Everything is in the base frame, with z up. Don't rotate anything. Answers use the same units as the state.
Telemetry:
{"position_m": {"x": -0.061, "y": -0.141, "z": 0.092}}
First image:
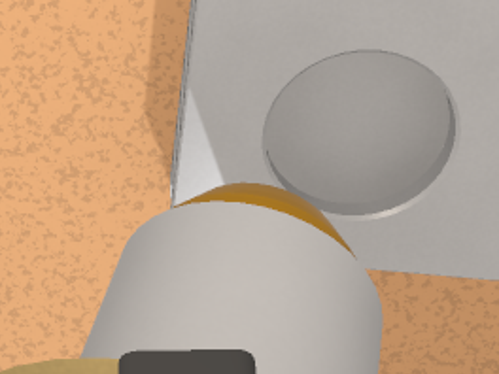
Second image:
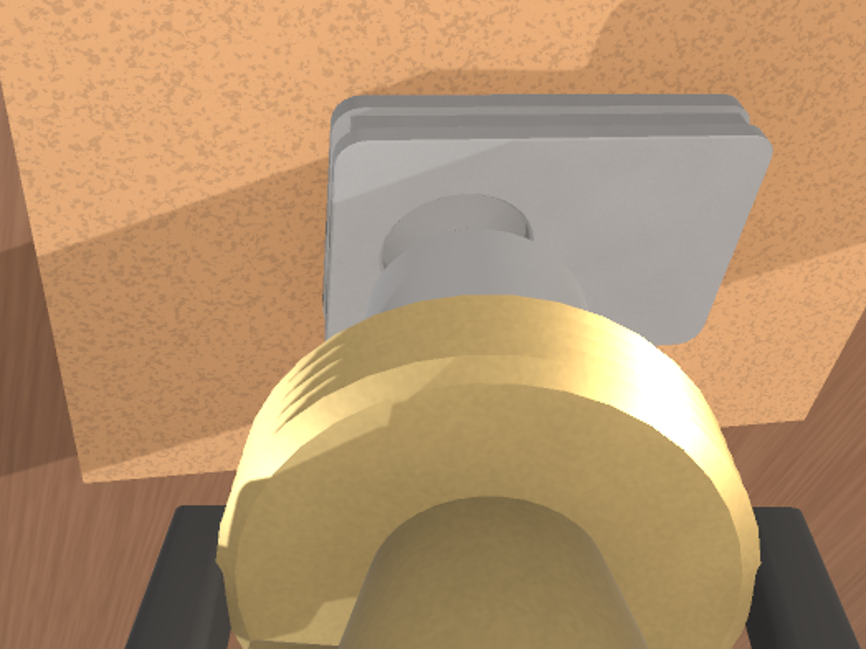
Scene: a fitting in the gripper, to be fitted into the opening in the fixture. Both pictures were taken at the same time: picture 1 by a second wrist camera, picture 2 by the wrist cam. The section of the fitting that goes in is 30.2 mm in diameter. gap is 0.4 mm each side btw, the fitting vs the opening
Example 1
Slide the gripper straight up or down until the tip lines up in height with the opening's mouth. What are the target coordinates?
{"x": -0.061, "y": -0.141, "z": 0.066}
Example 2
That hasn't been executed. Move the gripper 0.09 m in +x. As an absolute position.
{"x": 0.029, "y": -0.141, "z": 0.092}
